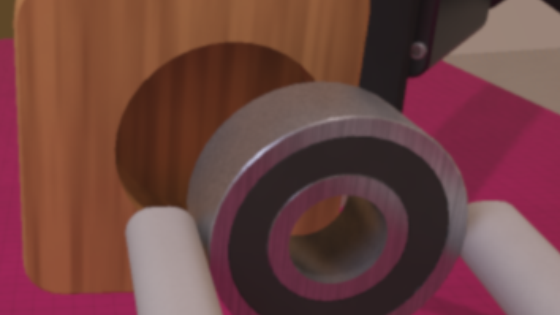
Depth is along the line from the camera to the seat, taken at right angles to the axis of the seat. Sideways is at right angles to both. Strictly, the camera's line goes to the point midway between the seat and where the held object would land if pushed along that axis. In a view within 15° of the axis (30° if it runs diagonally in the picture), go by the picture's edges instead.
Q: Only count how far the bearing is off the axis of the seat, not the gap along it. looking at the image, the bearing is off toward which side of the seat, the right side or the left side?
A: the right side
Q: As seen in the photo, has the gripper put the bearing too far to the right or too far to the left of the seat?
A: It has put it too far to the right.
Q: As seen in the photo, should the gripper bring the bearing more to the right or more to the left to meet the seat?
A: It should bring it more to the left.
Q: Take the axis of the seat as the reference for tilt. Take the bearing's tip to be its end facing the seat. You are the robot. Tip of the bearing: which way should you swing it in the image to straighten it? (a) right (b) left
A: a
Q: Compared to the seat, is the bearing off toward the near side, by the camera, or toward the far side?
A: Toward the far side, 7.6 mm.
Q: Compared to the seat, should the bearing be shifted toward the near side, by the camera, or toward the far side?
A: Toward the near side, 7.6 mm.
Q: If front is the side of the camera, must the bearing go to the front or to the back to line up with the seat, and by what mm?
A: To the front, 7.6 mm.
